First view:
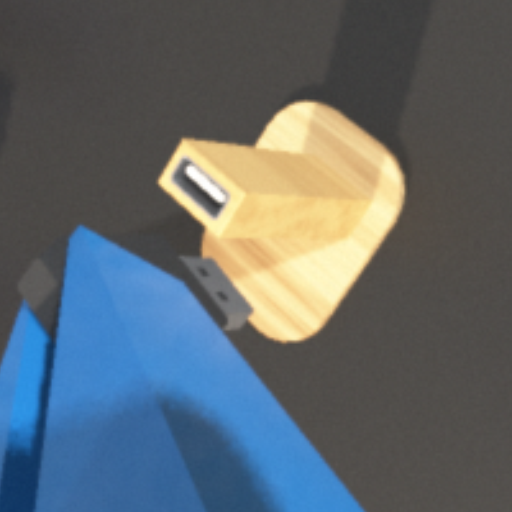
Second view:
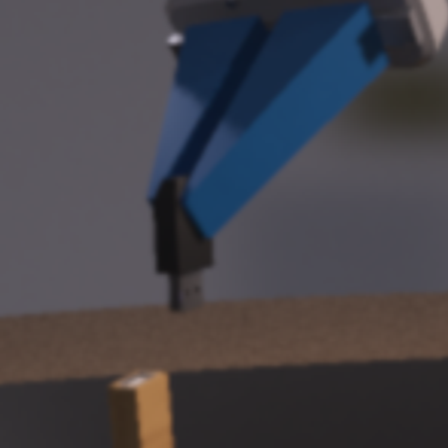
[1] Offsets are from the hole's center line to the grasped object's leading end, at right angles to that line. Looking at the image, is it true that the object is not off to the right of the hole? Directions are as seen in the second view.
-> No
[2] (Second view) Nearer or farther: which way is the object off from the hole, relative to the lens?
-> Farther
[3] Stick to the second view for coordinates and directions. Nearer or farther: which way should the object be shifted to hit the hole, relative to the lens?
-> Nearer
